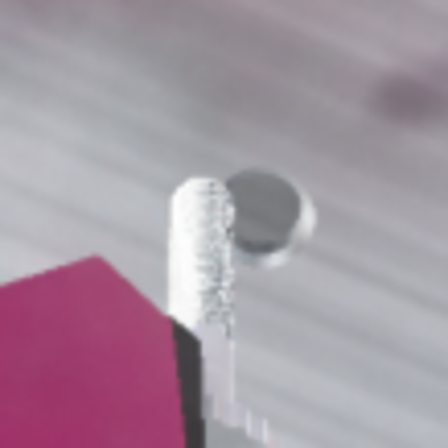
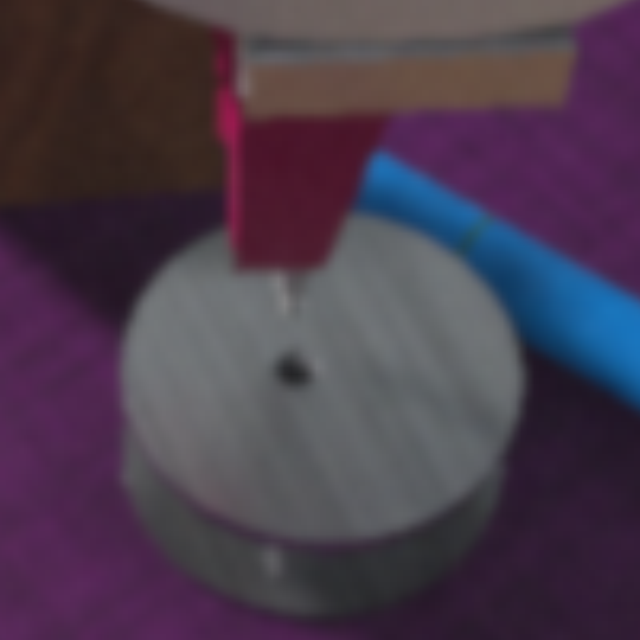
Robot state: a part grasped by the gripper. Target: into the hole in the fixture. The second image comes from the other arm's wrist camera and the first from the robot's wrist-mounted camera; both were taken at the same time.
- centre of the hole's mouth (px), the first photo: [262, 217]
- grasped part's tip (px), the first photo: [202, 204]
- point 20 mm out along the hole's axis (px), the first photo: [273, 359]
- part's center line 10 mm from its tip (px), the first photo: [202, 303]
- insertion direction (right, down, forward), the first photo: [0.00, -0.29, 0.96]
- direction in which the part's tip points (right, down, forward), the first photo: [0.01, -0.43, 0.90]
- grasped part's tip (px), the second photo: [295, 307]
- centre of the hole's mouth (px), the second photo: [295, 368]
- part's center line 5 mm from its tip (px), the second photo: [292, 285]
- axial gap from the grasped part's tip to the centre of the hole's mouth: 6.5 mm
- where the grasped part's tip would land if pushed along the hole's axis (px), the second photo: [292, 339]
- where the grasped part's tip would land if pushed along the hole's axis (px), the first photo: [201, 163]
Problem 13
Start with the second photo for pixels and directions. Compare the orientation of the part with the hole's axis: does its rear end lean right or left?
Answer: left
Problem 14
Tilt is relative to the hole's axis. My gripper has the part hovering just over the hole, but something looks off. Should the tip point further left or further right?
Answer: Further left.
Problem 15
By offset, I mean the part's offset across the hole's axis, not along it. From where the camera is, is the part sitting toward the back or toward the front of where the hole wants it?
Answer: back
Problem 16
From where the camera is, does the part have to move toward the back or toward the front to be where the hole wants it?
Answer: front
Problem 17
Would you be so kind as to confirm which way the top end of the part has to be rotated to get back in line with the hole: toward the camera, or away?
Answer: Away
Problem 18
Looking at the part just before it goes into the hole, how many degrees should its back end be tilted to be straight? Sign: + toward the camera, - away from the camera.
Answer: -6°
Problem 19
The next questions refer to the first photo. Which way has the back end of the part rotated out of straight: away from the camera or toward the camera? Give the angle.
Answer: Away from the camera, 8°
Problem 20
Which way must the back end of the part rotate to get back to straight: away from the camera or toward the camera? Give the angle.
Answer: Toward the camera, 8°
